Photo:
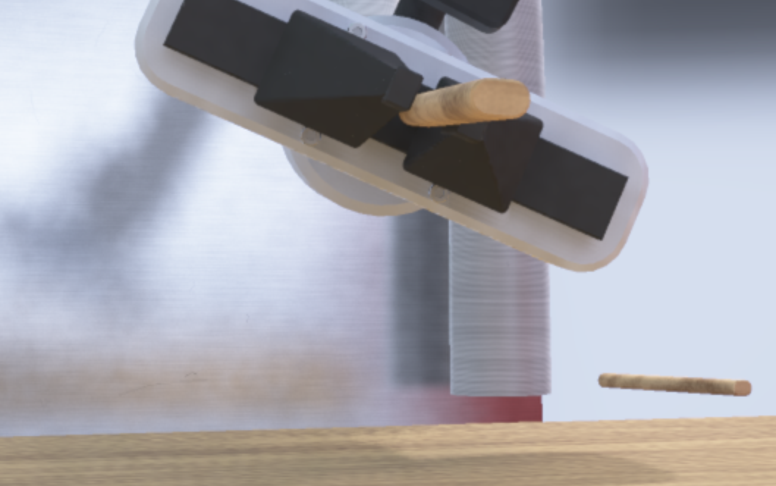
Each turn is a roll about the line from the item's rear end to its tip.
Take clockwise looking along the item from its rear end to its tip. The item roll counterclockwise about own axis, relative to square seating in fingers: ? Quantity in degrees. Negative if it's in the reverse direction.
-19

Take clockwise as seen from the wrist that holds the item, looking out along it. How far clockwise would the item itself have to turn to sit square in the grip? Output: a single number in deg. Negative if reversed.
-19

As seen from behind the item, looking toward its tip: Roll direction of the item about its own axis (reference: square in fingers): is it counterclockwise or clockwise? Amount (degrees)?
Clockwise, 19°
